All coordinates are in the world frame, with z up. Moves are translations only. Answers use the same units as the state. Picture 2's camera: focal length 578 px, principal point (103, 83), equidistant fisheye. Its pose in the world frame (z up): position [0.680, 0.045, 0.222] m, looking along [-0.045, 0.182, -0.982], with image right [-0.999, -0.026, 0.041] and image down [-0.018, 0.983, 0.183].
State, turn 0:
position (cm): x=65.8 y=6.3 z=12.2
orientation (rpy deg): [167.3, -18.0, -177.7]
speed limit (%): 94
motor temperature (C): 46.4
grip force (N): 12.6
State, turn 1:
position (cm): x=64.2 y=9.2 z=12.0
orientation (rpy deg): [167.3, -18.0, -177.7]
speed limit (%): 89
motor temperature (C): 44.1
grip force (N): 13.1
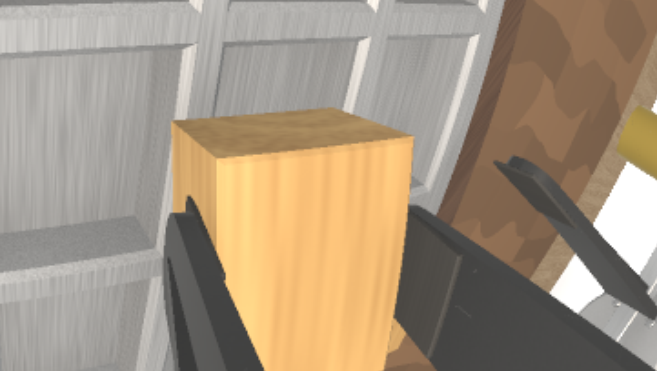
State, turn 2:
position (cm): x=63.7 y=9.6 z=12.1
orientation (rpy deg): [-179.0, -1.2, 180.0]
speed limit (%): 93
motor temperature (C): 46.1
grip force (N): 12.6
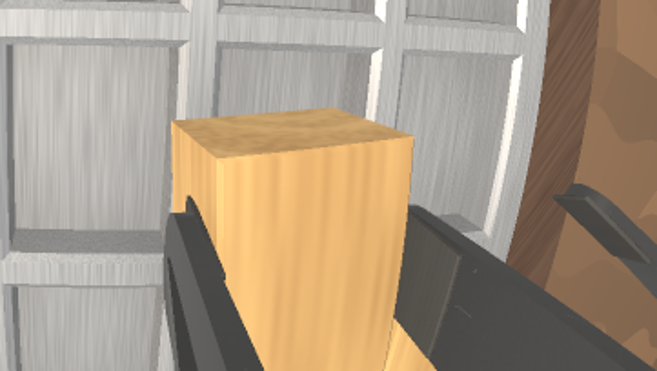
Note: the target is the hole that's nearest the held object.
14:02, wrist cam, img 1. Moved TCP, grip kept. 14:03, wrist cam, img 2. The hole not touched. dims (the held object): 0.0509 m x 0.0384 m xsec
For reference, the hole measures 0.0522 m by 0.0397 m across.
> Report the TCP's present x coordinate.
63.7 cm
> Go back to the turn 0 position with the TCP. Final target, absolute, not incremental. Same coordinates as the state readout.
x=65.8 y=6.3 z=12.2
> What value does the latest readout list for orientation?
[-179.0, -1.2, 180.0]
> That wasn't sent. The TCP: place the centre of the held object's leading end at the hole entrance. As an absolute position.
x=62.4 y=8.4 z=11.0
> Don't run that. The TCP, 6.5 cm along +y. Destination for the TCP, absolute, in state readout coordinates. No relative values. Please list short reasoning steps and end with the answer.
Now at x=63.7 y=9.6 z=12.1
Move by x=0.0 y=6.5 z=0.0
x: 63.7 + 0.0 = 63.7
y: 9.6 + 6.5 = 16.1
z: 12.1 + 0.0 = 12.1
Final answer: x=63.7 y=16.1 z=12.1
